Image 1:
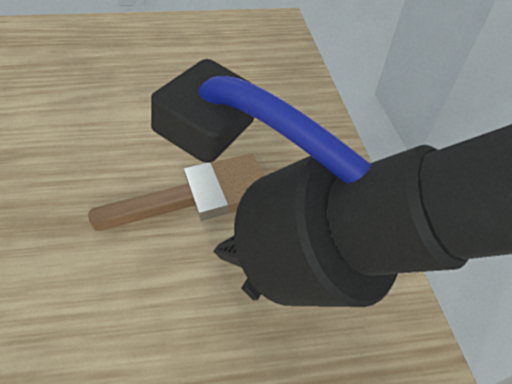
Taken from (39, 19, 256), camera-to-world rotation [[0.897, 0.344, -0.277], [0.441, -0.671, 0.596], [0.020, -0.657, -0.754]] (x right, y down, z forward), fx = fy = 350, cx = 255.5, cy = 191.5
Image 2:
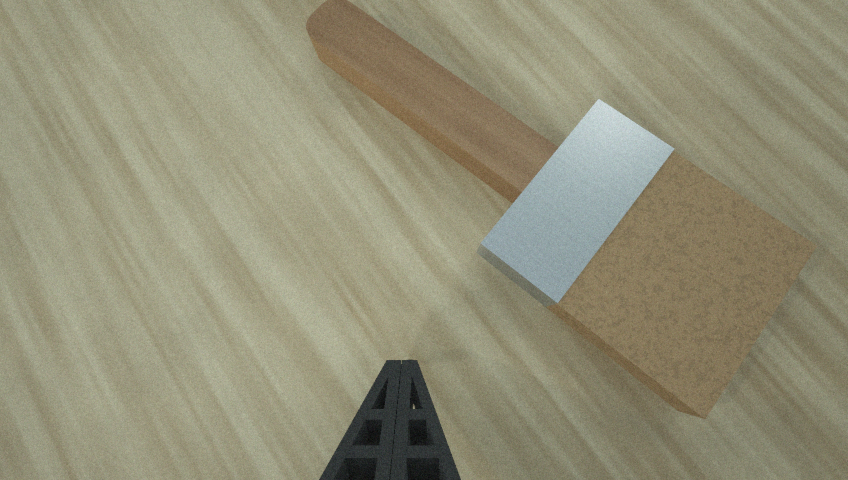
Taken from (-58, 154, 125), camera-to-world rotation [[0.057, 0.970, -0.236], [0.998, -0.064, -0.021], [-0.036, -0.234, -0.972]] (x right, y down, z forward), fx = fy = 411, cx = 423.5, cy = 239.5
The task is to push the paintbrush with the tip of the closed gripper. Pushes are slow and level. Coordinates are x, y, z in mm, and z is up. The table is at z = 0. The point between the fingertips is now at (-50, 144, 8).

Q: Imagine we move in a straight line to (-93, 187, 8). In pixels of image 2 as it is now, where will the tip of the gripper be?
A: (542, 209)

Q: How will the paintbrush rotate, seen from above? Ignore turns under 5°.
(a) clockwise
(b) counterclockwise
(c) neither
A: c

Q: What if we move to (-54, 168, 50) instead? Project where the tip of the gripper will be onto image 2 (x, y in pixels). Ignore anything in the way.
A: (520, 357)
